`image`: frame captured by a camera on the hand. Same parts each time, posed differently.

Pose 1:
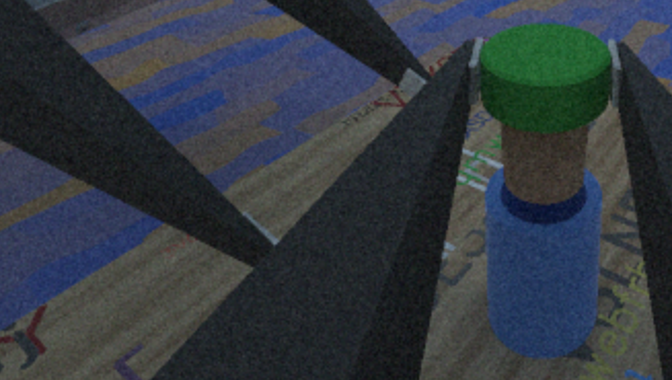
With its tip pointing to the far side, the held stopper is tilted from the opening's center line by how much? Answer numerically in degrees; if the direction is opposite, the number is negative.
0

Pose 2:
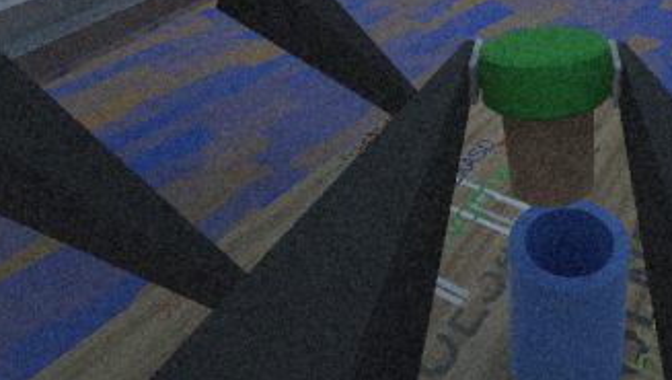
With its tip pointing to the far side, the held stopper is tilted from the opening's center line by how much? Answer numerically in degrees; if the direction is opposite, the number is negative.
-10

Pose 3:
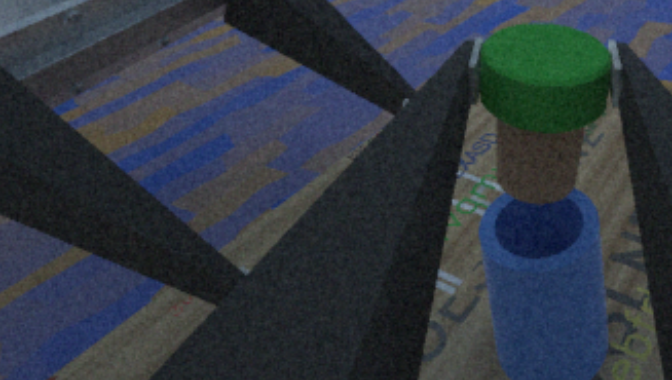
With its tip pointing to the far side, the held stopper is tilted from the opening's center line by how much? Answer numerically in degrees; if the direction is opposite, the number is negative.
+1

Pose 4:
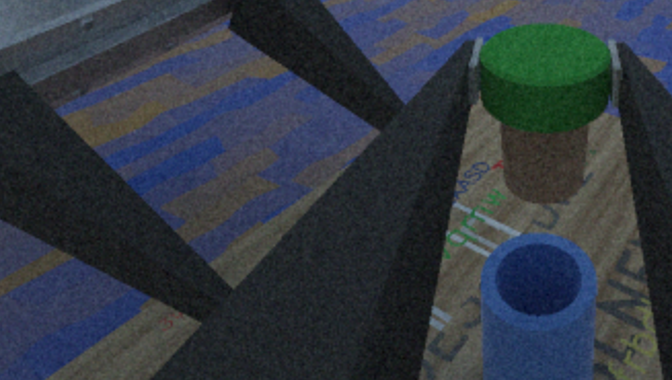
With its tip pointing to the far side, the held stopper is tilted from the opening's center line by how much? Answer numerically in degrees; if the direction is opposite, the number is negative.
0

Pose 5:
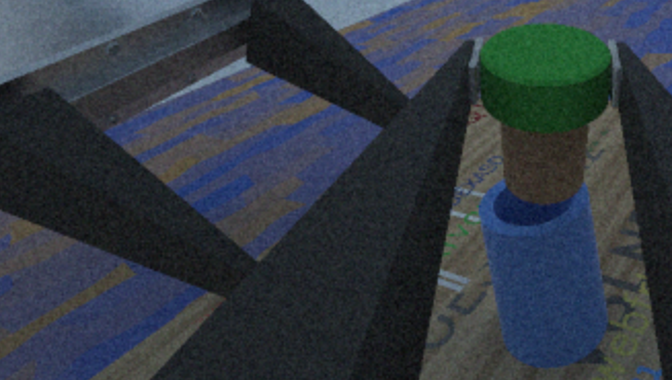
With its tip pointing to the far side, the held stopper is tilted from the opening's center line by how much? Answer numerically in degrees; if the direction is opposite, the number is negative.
+8

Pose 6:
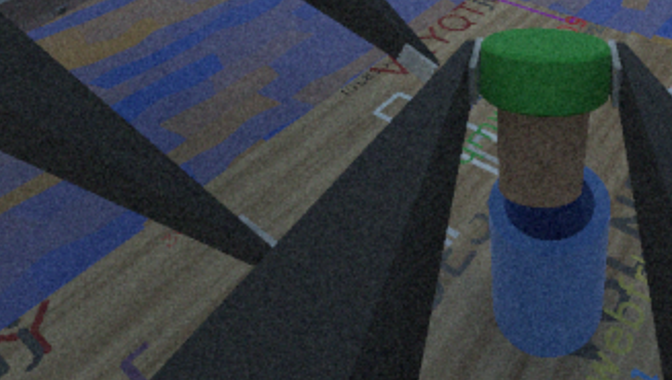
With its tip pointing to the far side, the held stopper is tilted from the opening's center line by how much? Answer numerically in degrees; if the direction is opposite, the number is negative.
-21

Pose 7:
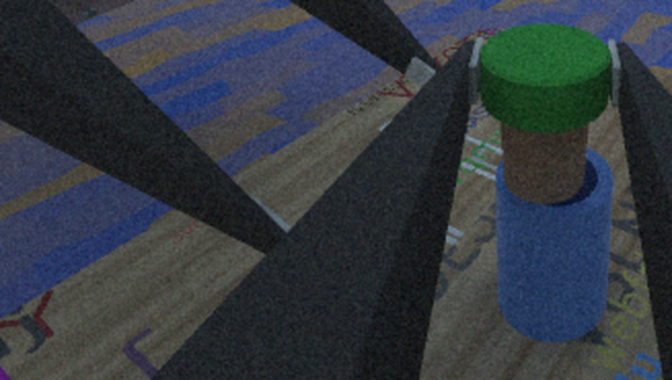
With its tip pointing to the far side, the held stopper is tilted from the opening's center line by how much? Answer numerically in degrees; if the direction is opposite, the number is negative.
0

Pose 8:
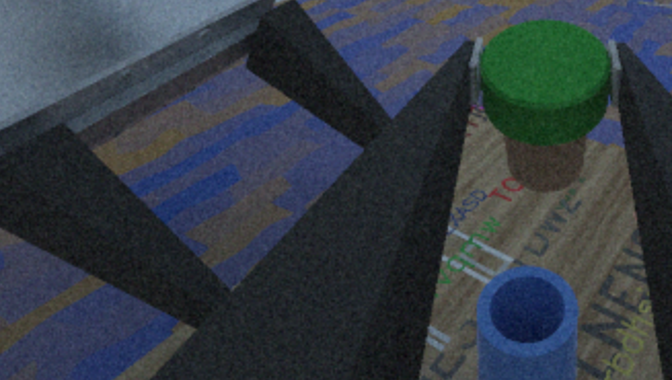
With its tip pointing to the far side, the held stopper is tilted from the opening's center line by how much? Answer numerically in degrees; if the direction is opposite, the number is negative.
+14
